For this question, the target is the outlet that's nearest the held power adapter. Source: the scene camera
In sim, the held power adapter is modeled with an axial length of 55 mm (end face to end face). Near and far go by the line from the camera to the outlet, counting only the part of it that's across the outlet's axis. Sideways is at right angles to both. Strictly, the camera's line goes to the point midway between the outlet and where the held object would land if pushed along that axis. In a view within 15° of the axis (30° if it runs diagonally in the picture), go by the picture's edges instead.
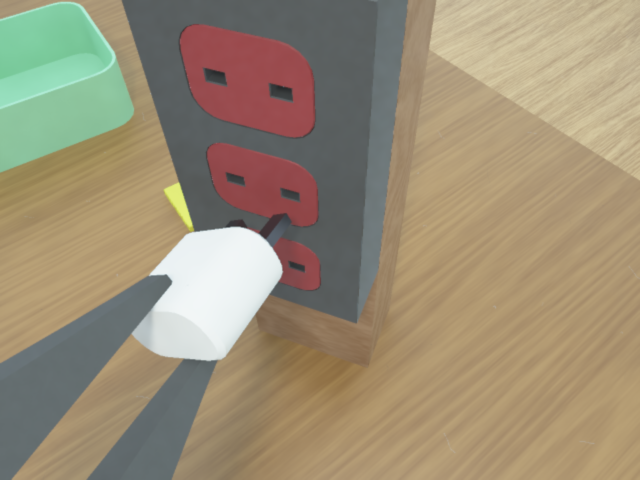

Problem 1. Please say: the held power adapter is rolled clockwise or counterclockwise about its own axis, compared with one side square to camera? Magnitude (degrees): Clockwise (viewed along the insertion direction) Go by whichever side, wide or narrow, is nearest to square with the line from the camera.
Clockwise, 29 degrees
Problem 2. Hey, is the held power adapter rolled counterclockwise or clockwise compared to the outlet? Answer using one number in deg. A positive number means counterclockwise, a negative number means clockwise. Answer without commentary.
+32
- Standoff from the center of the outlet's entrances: 10.5 mm
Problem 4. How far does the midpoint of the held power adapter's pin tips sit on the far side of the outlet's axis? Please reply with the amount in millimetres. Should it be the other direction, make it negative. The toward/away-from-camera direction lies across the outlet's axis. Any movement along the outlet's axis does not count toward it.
+3.5
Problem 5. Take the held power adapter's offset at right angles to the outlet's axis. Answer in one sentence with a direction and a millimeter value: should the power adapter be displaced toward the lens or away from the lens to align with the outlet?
It should be displaced 3.5 mm toward the lens.
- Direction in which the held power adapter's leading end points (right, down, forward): [0.44, -0.65, 0.62]
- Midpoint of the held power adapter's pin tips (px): (260, 220)
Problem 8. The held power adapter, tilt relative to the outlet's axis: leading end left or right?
Right
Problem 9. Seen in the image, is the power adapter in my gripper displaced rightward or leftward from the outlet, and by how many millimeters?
Rightward, 5.6 mm
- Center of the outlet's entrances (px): (262, 187)
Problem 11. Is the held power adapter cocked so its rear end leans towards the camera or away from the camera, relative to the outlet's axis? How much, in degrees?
Towards, 4 degrees
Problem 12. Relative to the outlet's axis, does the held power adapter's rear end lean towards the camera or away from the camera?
Towards
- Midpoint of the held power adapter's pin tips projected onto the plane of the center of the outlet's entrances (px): (272, 200)
